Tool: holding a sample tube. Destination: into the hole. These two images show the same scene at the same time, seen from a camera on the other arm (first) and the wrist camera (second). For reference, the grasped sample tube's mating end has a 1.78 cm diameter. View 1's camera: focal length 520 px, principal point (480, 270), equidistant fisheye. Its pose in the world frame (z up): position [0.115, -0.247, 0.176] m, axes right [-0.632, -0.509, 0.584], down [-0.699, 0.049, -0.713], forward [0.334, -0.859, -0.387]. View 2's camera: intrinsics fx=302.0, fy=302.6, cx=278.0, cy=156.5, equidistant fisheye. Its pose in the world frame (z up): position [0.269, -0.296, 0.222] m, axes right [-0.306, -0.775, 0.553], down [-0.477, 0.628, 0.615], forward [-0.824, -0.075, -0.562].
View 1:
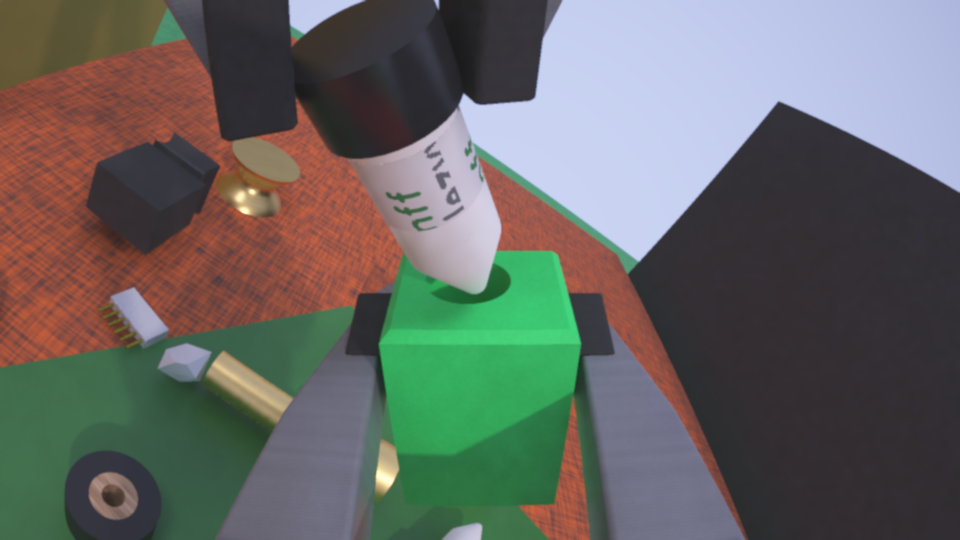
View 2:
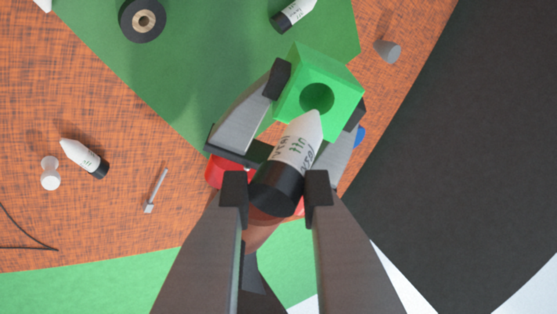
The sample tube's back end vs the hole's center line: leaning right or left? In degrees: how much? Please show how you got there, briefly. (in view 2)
Leading end at (315, 112)
50 mm back along its center line: (277, 186)
If it were straight, that would be at (330, 168)
The difference has a component of 58.6 px left
At about 2.58 px/mm, that's 58.6 / 2.58 = 22.7 mm
Its back end leans asin(22.7 / 50) = 27° that way, so its leading end points right
Answer: 27 deg left
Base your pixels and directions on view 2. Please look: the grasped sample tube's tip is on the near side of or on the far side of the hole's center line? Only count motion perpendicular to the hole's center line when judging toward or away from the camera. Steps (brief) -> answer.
View 2: leading end at (315, 112), hole at (316, 99)
View 1: leading end at (475, 284), hole at (467, 280)
Let g be the gap along the axis, d the offset away from view 2's camera, and s the offset to the right in view 2
s ≈ -3.0 mm
In view 2 it looks 6.1 mm out along the axis: 0.39 g + 0.92 d + 0.02 s = 6.1
In view 1 it looks -1.0 mm out along the axis: 0.85 g - 0.38 d + 0.35 s = -1.0
Solving: g = 2.6 mm, d = 5.6 mm
Answer: far side
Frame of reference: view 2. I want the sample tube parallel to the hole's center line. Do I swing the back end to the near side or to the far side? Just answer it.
near side
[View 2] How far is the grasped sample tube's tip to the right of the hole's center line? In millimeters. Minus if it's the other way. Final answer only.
-3.0
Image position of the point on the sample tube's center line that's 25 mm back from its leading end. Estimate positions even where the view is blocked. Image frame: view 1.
(436, 202)
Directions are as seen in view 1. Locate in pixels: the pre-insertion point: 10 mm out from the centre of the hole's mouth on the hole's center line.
(467, 238)
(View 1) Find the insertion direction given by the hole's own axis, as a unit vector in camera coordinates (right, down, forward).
[0.00, 0.86, 0.50]
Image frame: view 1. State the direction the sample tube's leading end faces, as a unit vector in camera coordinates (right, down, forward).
[0.25, 0.57, 0.78]
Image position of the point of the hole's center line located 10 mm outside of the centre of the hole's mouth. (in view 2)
(319, 107)
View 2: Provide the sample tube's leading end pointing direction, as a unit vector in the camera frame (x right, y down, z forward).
[0.38, -0.69, 0.62]
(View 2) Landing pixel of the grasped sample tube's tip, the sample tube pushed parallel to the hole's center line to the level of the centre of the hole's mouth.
(314, 110)
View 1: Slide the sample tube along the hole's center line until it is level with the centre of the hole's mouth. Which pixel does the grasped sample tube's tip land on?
(475, 295)
